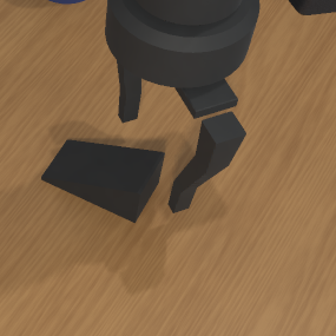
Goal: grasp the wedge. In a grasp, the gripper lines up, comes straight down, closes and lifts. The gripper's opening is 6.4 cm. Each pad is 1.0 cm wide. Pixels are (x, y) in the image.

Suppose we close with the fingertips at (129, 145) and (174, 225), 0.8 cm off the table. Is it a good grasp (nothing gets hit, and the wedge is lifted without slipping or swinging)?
No.
